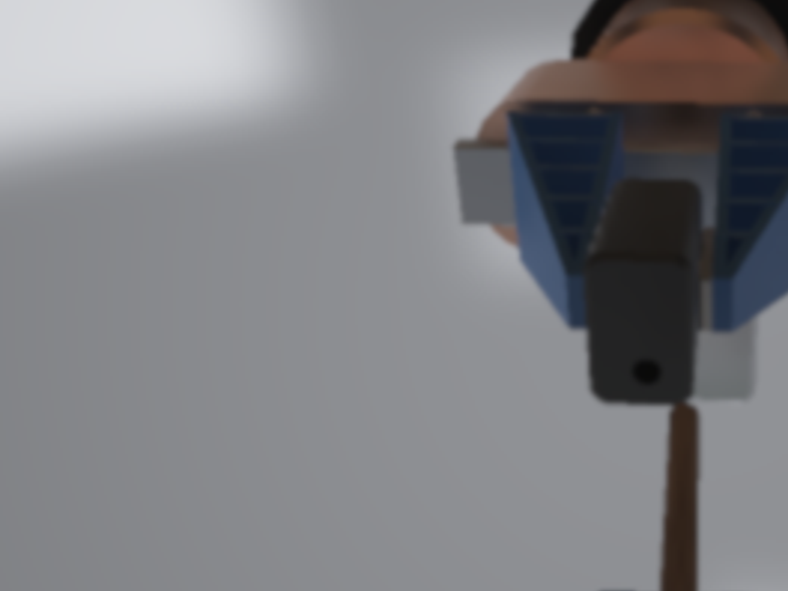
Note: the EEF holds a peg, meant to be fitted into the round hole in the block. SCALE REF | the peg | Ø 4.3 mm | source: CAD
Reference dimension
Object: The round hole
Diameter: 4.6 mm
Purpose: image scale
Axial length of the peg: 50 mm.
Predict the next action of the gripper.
Swing the peg's back end 2° to the left, pivoting on its tip. Shift the peg 6 mm to the left and 1 mm away from the viewer. Then slide it straight in.
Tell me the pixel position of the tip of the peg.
x=684, y=414
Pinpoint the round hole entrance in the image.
x=646, y=372
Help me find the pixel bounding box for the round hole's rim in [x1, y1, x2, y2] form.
[631, 359, 661, 384]
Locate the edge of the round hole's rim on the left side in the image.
x=631, y=369
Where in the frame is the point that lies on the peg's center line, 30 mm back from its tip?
x=679, y=571
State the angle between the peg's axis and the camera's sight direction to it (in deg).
35°
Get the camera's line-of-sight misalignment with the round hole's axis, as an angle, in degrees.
32°
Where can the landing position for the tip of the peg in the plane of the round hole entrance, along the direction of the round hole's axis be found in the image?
x=688, y=372
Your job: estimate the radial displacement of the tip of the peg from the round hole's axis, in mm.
6 mm
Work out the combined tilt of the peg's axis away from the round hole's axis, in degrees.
3°
